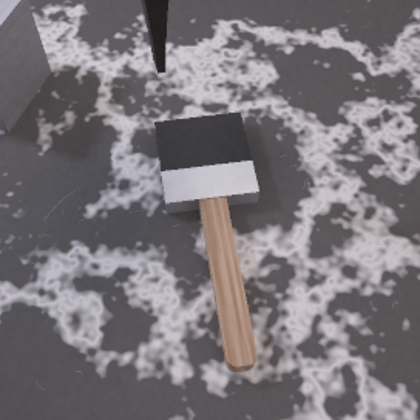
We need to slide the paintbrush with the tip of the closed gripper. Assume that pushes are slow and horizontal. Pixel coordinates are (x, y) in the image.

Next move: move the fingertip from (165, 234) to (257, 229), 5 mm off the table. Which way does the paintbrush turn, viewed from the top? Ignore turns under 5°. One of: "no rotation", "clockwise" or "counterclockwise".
counterclockwise
